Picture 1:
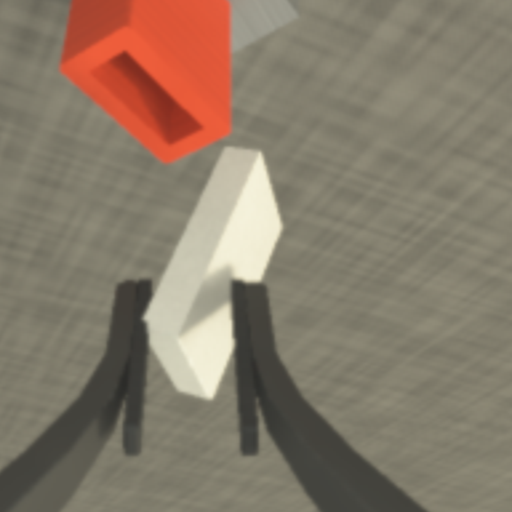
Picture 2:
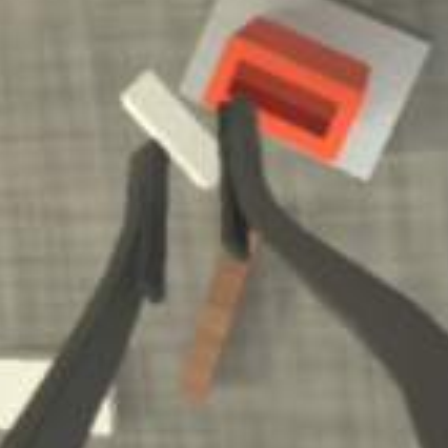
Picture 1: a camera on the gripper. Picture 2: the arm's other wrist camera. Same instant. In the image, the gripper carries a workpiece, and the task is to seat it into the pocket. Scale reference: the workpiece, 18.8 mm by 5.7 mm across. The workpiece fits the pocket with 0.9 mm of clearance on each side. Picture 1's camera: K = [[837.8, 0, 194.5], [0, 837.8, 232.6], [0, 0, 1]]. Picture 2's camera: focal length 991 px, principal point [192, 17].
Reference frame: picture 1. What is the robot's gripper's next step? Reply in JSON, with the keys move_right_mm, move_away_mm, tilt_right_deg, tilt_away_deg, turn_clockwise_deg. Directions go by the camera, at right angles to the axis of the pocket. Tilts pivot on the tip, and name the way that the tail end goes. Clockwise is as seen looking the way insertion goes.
{"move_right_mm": -17.5, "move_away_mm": -4.7, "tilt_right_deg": 20, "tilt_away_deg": -6, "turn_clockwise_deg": -22}
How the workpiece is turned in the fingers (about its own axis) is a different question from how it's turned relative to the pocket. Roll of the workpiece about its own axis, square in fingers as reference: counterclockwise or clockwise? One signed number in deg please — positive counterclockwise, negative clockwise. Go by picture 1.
16
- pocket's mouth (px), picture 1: [148, 101]
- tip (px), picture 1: [255, 187]
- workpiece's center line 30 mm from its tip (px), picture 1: [183, 352]
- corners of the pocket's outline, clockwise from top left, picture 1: [87, 71], [124, 50], [204, 128], [169, 146]
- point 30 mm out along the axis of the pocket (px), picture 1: [135, 250]
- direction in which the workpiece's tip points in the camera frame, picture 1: [0.37, -0.79, 0.48]
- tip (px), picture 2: [173, 135]
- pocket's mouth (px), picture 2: [281, 98]
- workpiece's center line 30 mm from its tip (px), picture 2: [178, 129]
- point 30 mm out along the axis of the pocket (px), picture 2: [257, 135]
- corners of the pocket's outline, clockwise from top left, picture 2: [238, 57], [340, 104], [324, 140], [223, 93]
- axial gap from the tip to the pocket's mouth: 13.6 mm
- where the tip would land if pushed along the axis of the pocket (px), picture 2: [190, 118]
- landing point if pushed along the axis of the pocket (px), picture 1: [254, 124]
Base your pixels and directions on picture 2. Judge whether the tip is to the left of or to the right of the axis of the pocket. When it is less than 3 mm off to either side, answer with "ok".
left
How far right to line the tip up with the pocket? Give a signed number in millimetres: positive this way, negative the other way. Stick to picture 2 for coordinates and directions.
17.5
